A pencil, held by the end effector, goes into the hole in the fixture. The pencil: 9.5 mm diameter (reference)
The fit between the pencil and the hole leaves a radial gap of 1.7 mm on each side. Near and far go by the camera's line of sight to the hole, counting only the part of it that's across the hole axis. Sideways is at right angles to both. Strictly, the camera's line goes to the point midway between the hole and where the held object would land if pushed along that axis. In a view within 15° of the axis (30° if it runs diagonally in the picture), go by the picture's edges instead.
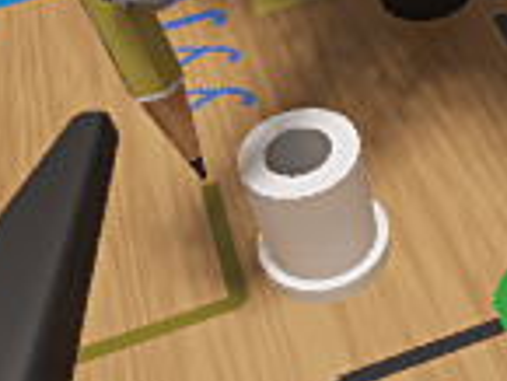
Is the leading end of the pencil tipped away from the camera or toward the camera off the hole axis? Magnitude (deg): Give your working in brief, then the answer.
If it were straight, the pencil would be seen about 46° from end-on
It's seen about 55° from end-on
Its upper end leans 55 - 46 = 9° away from the camera, so its leading end points toward the camera
=> Toward, 9°
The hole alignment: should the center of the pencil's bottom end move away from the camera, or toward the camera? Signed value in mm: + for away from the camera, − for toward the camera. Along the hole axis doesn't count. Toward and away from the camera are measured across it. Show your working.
Leading end at (204, 177), hole at (298, 151)
Gap along the axis ≈ 10.8 mm
Pushed straight in, it lands at (221, 219)
Its miss has a component of 39.6 px toward the camera
Scale that way ≈ 4.0 px/mm
Offset = 39.6 / 4.0 = 9.9 mm
=> 9.9
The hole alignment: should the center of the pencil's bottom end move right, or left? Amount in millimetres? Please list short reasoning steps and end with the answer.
Leading end at (204, 177), hole at (298, 151)
Gap along the axis ≈ 10.8 mm
Pushed straight in, it lands at (221, 219)
Its miss has a component of 94.8 px left
Scale that way ≈ 5.71 px/mm
Offset = 94.8 / 5.71 = 16.6 mm
=> Right, 16.6 mm
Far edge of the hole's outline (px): (289, 129)
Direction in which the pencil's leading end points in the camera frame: [0.21, 0.75, 0.62]
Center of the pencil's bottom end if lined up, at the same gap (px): (285, 109)
